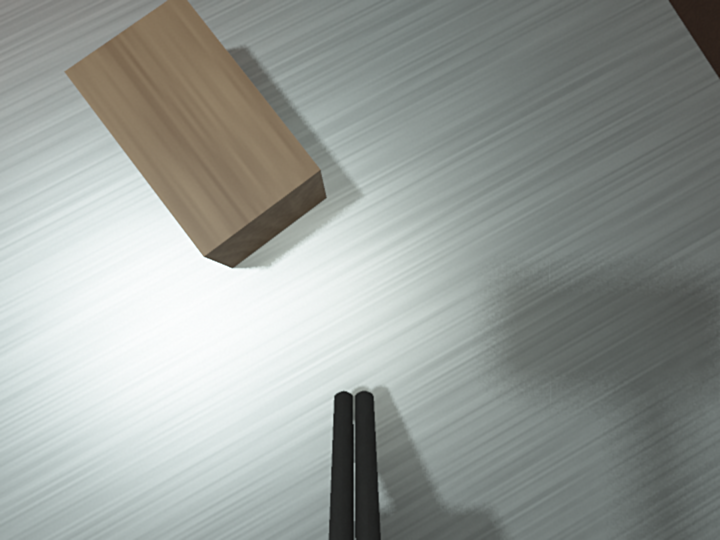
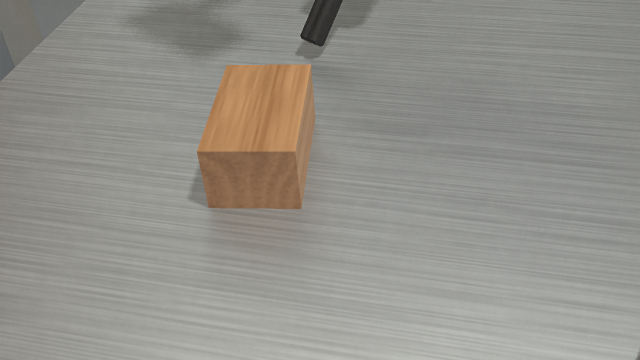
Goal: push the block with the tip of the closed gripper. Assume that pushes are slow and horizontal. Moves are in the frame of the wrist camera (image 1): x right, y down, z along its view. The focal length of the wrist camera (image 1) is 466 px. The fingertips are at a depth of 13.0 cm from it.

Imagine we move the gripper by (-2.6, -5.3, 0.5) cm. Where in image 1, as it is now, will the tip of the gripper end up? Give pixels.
(265, 212)

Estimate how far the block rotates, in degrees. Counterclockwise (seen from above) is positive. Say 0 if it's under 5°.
0
